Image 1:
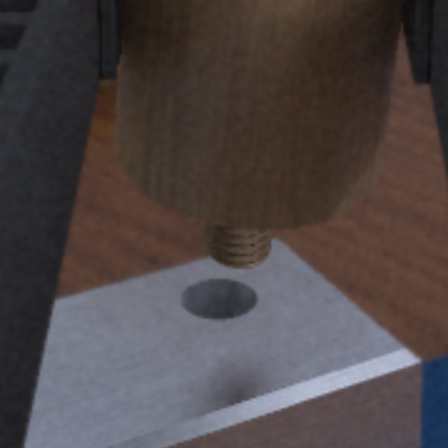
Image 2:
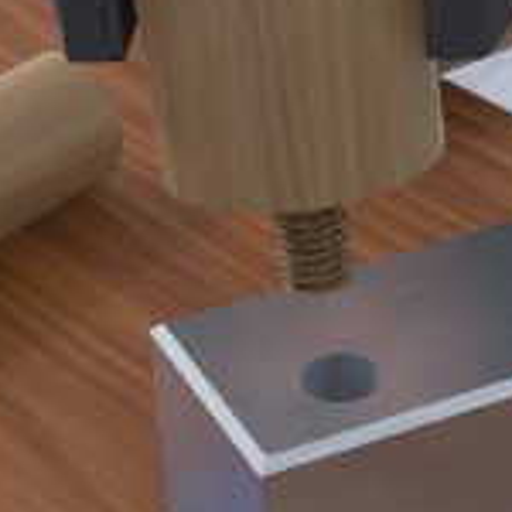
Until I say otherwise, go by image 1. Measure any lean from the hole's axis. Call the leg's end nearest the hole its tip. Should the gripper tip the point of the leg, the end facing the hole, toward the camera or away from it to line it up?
Toward the camera
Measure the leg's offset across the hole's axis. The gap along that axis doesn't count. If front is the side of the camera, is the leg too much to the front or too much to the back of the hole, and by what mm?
Too much to the front, 5 mm.
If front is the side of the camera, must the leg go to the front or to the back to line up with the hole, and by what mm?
To the back, 5 mm.
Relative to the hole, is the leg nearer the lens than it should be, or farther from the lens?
Nearer
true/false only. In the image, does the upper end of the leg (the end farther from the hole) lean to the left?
false
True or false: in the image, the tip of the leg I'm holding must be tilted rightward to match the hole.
True
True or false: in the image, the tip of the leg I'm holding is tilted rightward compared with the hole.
False
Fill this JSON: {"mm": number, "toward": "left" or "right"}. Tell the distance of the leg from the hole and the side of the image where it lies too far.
{"mm": 2, "toward": "right"}
